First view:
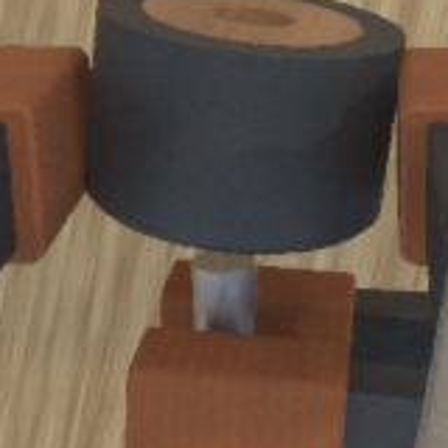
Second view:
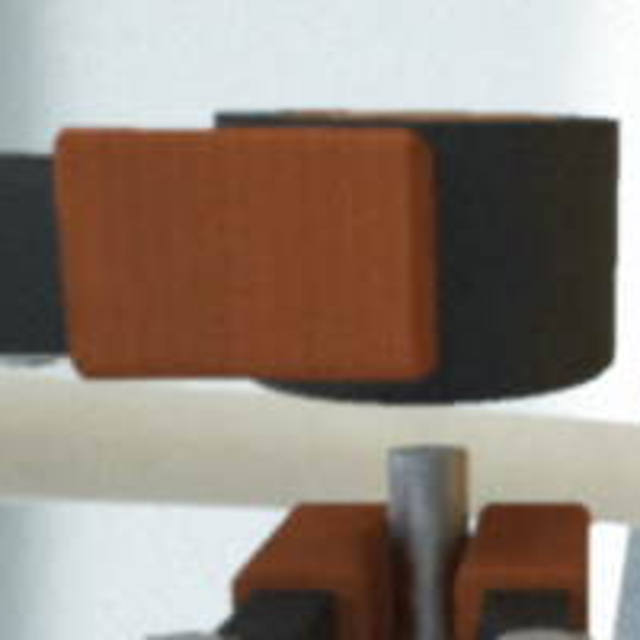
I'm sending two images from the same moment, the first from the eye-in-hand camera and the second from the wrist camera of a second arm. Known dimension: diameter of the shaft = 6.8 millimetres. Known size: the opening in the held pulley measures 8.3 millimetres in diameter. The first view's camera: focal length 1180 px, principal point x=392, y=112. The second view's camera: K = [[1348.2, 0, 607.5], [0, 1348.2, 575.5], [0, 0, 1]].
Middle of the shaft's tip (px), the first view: x=223, y=259
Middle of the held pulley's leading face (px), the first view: x=234, y=196
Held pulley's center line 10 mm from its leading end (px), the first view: x=244, y=107
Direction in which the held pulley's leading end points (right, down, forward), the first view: [-0.14, 0.95, 0.28]
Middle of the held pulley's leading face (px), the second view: x=428, y=366
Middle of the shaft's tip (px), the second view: x=427, y=449
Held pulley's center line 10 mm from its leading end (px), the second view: x=425, y=242
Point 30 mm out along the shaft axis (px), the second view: x=416, y=76
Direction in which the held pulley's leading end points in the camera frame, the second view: [-0.02, 0.94, 0.34]
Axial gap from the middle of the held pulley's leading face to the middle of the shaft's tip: 7 mm
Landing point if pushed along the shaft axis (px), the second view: x=431, y=451
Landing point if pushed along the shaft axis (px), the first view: x=236, y=257
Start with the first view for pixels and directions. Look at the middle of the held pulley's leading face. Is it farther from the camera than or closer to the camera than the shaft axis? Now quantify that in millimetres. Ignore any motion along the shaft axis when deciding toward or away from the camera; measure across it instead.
0 mm
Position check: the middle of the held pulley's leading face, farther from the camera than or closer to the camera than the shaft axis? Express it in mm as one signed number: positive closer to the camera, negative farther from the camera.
0
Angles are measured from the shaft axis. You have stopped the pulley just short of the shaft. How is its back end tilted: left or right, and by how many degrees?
Right, 8°
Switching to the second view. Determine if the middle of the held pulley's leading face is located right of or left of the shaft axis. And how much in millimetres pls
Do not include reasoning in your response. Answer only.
0 mm
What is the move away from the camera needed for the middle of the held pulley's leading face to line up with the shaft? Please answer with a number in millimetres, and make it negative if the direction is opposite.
1
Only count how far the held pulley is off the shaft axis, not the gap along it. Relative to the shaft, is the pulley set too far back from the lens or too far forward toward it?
Too far forward toward the lens, 1 mm.
